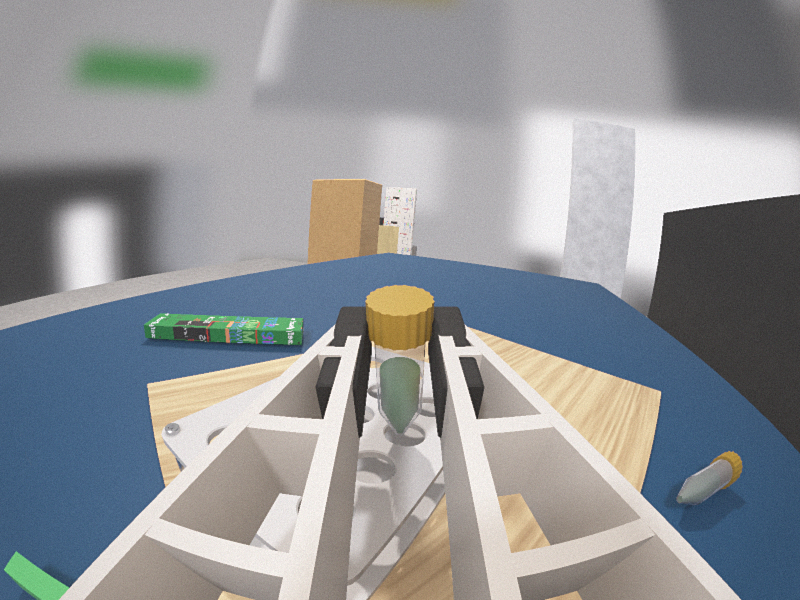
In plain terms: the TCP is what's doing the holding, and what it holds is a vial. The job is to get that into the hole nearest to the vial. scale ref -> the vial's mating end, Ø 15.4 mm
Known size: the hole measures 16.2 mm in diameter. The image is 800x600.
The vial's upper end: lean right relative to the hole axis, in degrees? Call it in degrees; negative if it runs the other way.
-4
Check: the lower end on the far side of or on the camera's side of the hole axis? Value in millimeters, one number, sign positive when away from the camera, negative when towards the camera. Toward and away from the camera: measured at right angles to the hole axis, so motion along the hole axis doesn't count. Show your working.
Lower end at (399, 431), hole at (405, 432)
Gap along the axis ≈ 2.3 mm
Pushed straight in, it lands at (399, 436)
Its miss has a component of 4.3 px towards the camera
Scale that way ≈ 1.52 px/mm
Offset = 4.3 / 1.52 = 2.8 mm
Answer: -2.8
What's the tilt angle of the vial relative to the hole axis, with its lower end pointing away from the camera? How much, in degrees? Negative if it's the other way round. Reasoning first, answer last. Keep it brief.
If it were straight, the vial would be seen about 54° from end-on
It's seen about 40° from end-on
Its upper end leans 54 - 40 = 14° towards the camera, so its lower end points away from the camera
Answer: 14
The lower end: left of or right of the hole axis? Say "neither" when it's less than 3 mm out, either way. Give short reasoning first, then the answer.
Lower end at (399, 431), hole at (405, 432)
Gap along the axis ≈ 2.3 mm
Pushed straight in, it lands at (399, 436)
Its miss has a component of 5.3 px left
Scale that way ≈ 2.61 px/mm
Offset = 5.3 / 2.61 = 2.0 mm
Answer: neither
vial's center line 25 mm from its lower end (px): (399, 382)
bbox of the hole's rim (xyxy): [384, 421, 425, 445]
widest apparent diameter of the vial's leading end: 10 px
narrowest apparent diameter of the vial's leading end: 8 px
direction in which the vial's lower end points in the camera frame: [0.00, 0.89, 0.45]
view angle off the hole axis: 54 degrees
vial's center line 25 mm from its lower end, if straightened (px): (405, 373)
